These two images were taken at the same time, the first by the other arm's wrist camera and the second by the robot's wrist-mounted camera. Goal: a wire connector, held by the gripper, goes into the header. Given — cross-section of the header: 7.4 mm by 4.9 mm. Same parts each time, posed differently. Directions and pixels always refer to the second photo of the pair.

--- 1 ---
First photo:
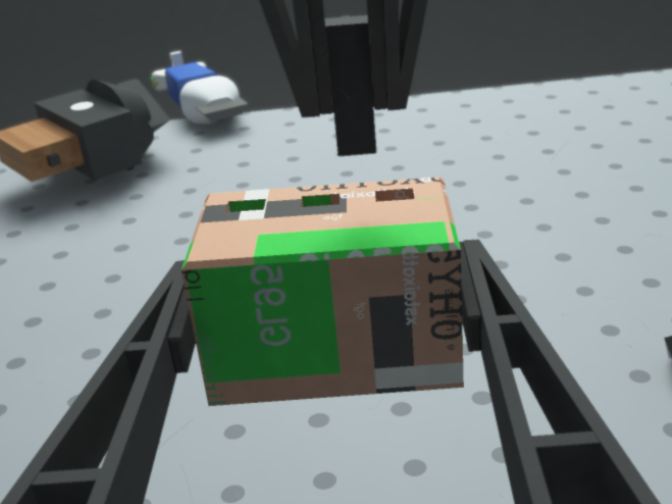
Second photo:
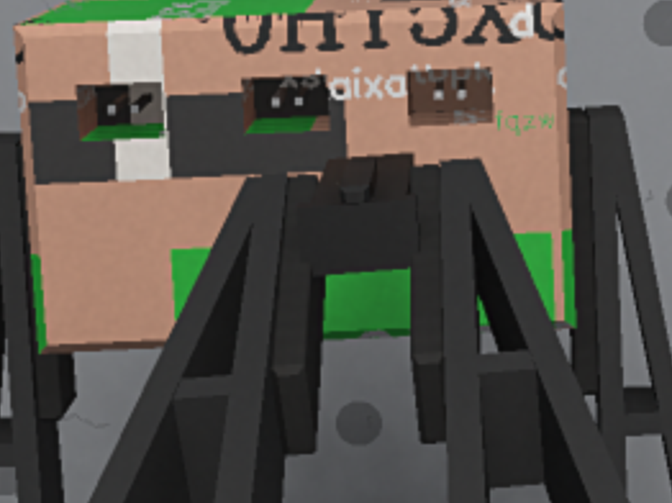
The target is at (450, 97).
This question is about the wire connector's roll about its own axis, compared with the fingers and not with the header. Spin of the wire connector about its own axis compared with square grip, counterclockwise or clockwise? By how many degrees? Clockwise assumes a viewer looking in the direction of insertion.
0.0°

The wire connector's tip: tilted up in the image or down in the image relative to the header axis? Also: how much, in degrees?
0.0°

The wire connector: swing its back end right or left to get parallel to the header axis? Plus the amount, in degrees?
0.0°

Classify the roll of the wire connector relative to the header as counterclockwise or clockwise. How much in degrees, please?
2.1° counterclockwise

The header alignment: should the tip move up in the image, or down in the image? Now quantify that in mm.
5 mm up

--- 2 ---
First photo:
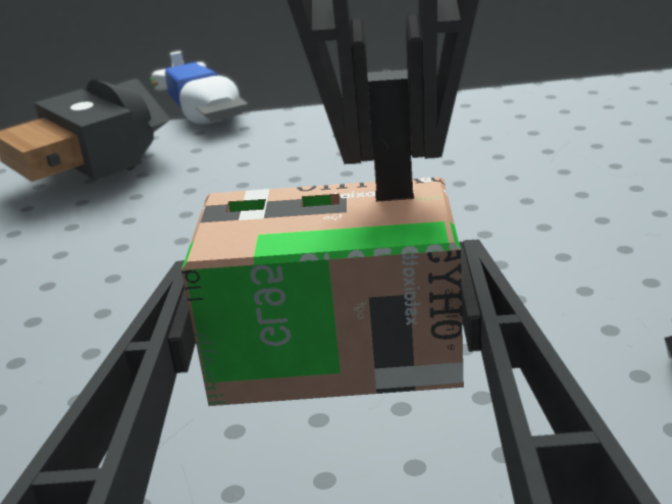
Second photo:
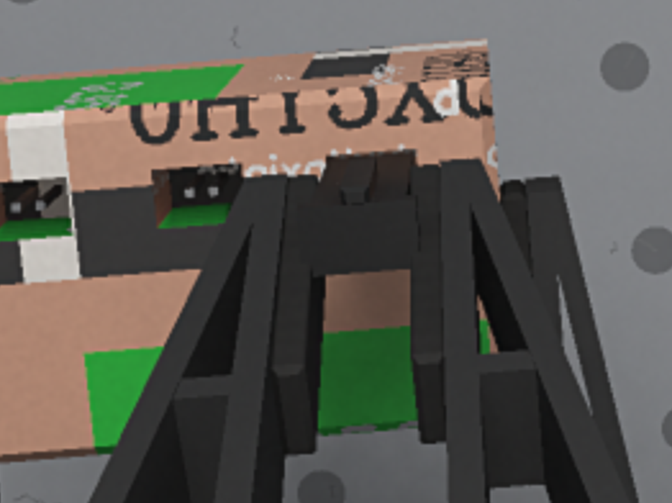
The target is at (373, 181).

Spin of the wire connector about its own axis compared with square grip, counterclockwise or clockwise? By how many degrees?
0.0°

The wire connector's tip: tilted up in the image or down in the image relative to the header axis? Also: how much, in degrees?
0.0°

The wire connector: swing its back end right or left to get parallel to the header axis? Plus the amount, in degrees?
0.0°

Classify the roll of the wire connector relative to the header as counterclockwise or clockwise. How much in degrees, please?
0.0°

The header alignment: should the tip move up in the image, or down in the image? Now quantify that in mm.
0 mm

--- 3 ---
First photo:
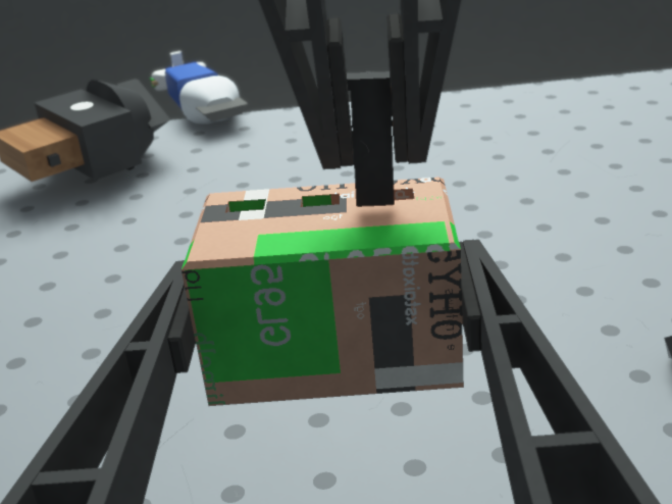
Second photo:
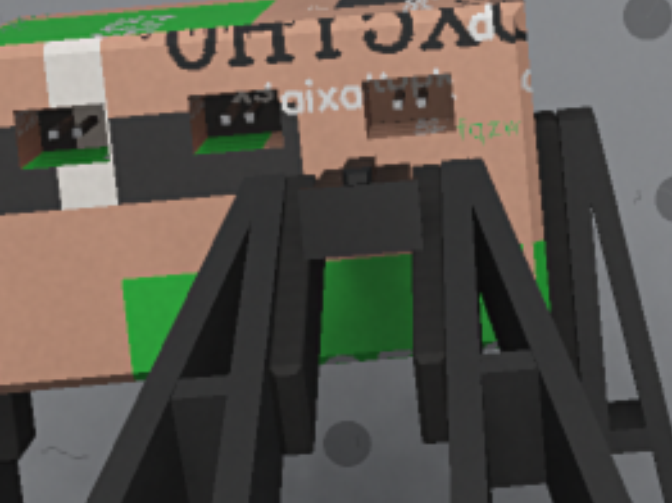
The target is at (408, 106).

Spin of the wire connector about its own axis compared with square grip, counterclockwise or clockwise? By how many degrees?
0.1° counterclockwise

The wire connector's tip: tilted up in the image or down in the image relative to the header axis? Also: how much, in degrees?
5.5° down

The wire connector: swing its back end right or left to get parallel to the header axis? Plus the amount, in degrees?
1.3° left

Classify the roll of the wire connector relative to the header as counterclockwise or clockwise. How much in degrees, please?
0.3° clockwise

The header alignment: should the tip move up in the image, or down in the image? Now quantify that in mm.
7 mm up

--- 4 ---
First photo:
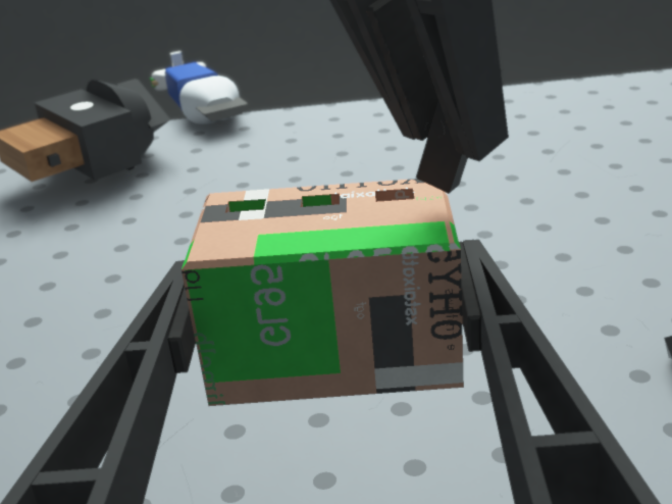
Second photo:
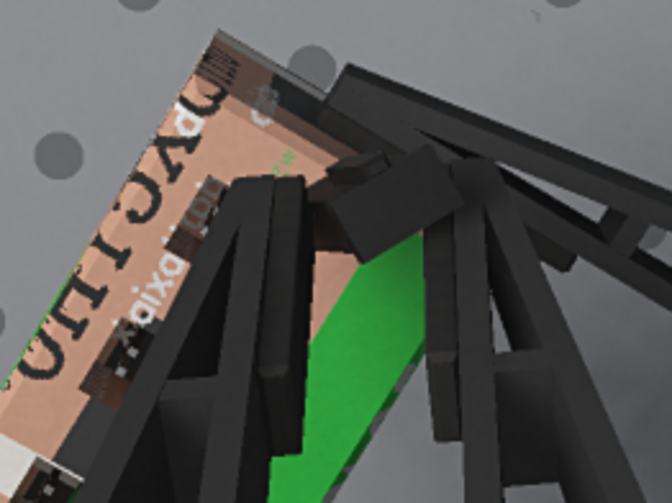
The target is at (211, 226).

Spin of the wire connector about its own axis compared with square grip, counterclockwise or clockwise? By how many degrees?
25.5° counterclockwise

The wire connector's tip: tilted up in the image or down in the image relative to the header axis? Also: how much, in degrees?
11.8° down

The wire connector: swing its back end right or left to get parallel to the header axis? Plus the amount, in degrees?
13.0° left

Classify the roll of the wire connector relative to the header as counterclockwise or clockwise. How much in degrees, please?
29.9° clockwise

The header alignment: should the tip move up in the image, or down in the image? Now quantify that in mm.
3 mm down

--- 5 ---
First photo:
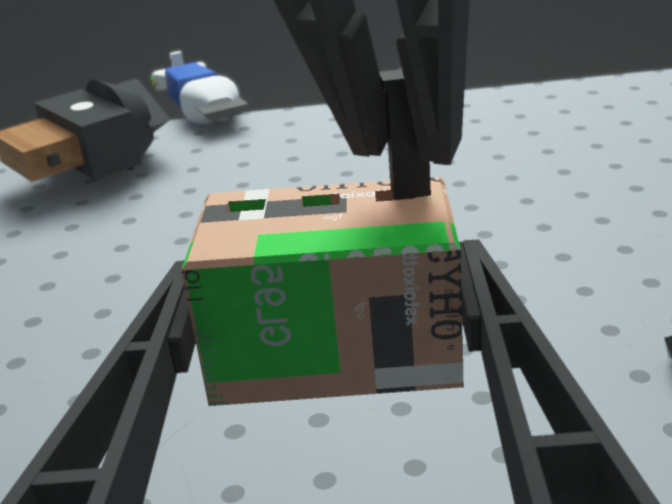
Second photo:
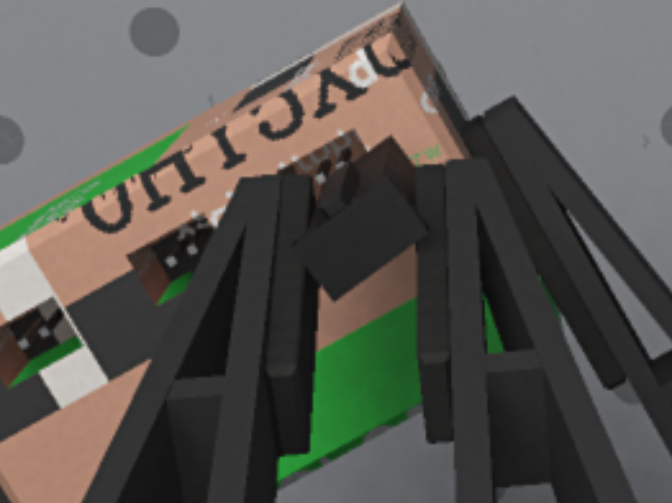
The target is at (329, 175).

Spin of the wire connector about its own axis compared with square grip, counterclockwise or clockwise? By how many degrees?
31.8° counterclockwise

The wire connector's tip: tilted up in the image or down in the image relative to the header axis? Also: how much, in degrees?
0.5° up

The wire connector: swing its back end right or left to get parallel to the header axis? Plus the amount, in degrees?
0.3° left

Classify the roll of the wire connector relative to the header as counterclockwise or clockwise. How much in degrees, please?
7.1° counterclockwise

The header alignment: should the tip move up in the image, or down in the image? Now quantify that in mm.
0 mm

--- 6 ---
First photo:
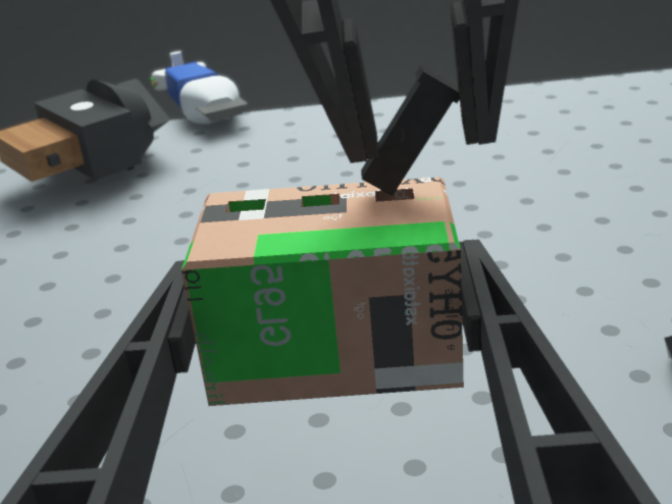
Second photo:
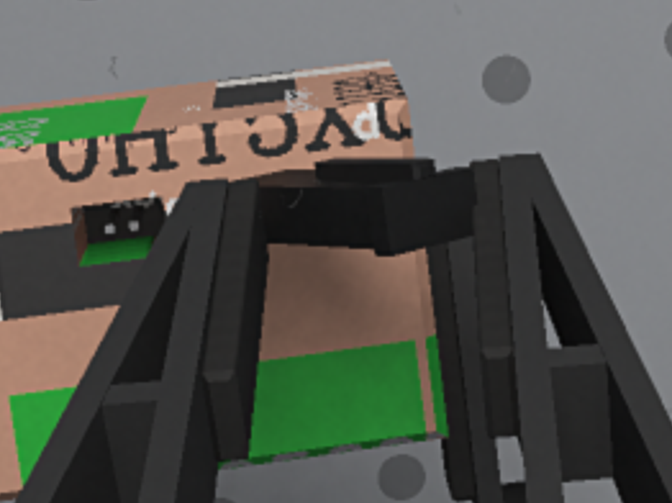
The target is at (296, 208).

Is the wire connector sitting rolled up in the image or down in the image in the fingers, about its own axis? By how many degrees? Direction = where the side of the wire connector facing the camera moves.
3.6° down

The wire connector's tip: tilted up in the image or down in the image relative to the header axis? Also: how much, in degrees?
6.4° down

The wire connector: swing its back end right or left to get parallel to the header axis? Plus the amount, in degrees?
33.9° left

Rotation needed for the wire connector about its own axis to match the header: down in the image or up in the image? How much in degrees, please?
0.3° down

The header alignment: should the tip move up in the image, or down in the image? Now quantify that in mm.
1 mm down
